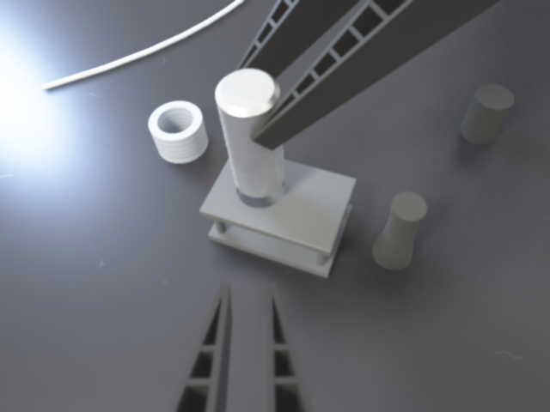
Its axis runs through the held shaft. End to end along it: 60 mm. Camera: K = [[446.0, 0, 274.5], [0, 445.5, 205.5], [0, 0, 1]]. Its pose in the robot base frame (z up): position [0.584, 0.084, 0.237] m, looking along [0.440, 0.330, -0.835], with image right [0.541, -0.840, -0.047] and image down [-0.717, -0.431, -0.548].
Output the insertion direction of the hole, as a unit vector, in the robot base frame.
[0.00, 0.00, -1.00]
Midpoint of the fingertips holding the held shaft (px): [246, 121]
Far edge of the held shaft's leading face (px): [257, 162]
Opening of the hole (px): [260, 187]
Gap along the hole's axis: 8 mm
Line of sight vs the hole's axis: 36 degrees
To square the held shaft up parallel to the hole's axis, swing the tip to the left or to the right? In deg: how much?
0 degrees
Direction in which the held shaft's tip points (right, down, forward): [0.05, 0.51, 0.86]
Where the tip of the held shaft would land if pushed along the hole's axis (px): [260, 187]
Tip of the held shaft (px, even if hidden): [259, 178]
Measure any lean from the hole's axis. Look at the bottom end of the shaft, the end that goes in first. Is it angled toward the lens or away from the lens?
away
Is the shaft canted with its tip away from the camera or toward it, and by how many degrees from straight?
Tip away from the camera, 3°
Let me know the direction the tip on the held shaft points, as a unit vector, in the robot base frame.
[0.04, 0.03, -1.00]
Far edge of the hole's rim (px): [258, 168]
